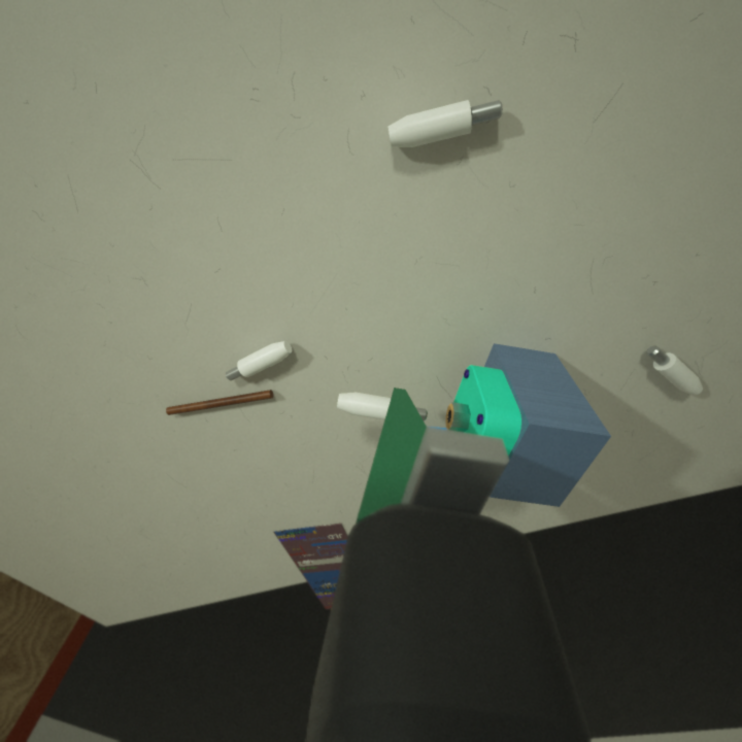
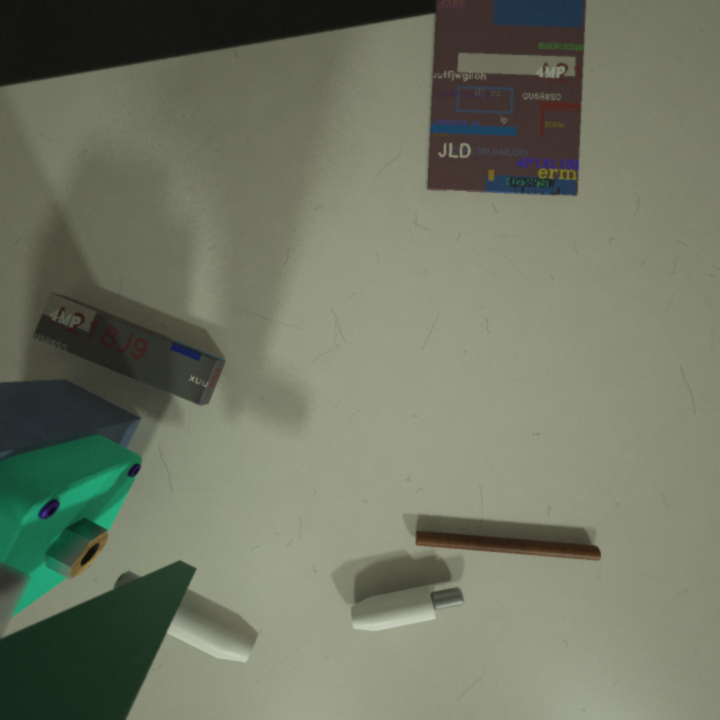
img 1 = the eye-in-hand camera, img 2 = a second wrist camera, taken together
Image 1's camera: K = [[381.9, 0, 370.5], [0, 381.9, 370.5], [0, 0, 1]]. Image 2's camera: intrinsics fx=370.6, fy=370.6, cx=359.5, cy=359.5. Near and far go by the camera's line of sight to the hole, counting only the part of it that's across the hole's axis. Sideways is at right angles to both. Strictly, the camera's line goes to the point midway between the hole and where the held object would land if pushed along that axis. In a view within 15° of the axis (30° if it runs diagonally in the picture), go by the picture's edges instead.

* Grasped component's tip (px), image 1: [426, 415]
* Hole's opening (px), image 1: [449, 416]
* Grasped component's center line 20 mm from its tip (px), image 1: [381, 407]
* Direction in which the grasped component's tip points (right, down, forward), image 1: [0.99, 0.17, 0.05]
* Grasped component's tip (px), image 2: [118, 580]
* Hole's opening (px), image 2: [90, 554]
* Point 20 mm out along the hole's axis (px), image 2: [155, 588]
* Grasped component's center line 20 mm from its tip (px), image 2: [187, 614]
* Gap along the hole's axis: 11 mm
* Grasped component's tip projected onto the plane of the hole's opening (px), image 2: [82, 561]
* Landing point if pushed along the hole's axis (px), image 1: [450, 418]
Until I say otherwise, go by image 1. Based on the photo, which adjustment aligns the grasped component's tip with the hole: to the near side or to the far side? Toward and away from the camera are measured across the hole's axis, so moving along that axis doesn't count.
Far side
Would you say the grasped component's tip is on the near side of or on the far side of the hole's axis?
Near side
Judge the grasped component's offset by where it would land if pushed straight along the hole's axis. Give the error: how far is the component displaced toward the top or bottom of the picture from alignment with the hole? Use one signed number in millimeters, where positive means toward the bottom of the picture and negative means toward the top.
+1 mm
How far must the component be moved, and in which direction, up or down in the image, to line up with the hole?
1 mm up
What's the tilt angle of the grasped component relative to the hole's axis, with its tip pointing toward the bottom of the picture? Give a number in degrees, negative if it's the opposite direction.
1
